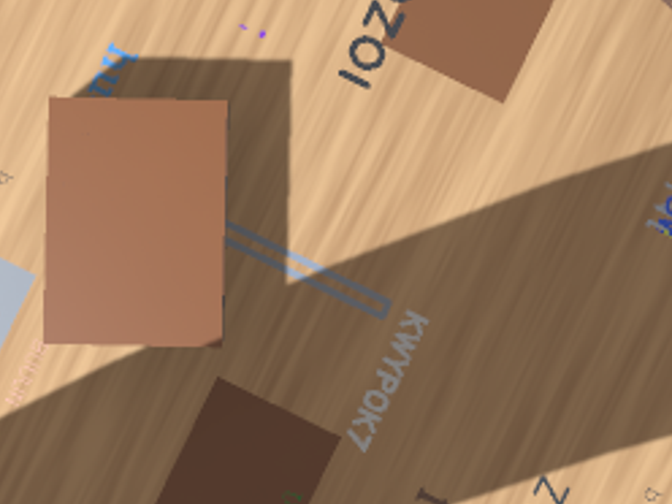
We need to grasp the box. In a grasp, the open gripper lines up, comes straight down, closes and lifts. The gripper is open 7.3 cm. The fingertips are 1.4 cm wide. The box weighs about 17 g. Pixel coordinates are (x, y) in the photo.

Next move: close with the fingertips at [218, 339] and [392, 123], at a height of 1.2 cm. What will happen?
A finger hits the box on the way in.
